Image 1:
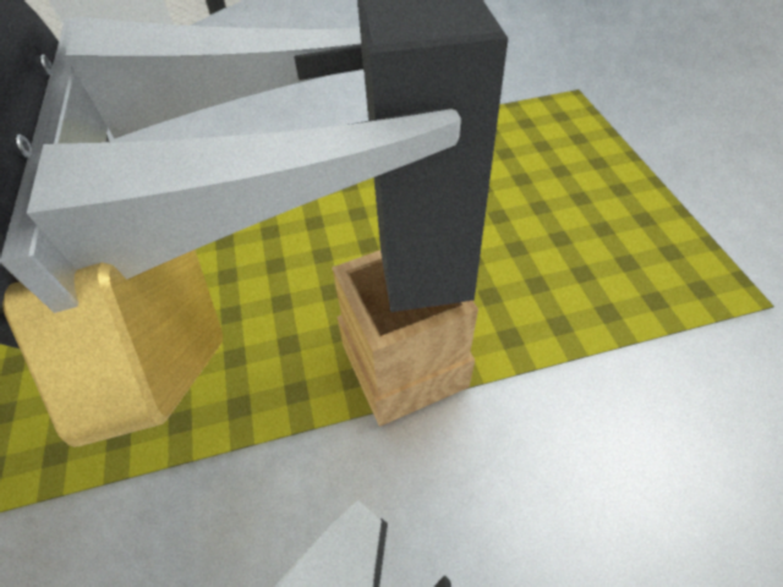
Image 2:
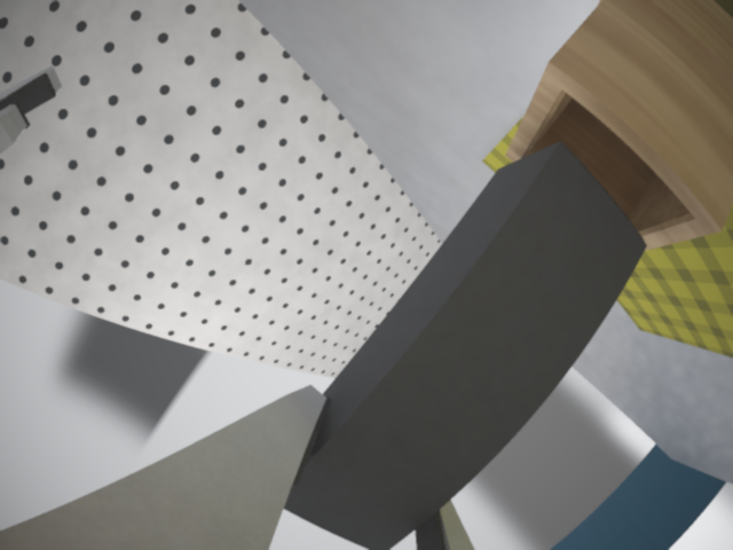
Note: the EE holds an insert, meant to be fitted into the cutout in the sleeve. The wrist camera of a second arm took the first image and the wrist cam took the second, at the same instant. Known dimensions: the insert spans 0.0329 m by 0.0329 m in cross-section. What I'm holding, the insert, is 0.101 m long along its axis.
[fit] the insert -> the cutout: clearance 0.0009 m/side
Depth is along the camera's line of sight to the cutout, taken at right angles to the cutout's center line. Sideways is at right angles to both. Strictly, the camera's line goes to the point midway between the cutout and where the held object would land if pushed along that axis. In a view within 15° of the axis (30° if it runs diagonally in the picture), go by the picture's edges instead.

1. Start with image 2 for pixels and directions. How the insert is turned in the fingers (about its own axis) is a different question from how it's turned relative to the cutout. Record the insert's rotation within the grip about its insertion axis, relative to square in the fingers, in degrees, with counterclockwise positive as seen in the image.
-6.5°
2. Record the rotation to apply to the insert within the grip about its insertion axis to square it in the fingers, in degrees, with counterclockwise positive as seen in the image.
+6.5°
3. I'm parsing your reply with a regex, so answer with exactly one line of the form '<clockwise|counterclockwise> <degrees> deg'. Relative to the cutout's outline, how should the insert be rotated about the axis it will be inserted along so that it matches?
counterclockwise 16.0 deg
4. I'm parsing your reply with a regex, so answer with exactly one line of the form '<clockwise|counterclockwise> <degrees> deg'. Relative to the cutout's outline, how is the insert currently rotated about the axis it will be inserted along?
clockwise 16.0 deg
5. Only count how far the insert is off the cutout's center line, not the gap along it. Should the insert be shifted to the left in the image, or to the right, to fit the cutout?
It should be shifted to the right.
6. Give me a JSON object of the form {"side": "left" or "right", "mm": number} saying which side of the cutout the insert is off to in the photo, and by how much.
{"side": "left", "mm": 3}
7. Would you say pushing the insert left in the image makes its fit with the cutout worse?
Yes
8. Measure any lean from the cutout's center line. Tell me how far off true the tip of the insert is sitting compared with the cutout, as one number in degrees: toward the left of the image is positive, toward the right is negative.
3.0°
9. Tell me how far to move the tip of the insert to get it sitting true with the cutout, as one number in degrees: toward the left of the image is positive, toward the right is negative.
-3.0°
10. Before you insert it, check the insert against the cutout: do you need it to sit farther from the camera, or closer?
Closer
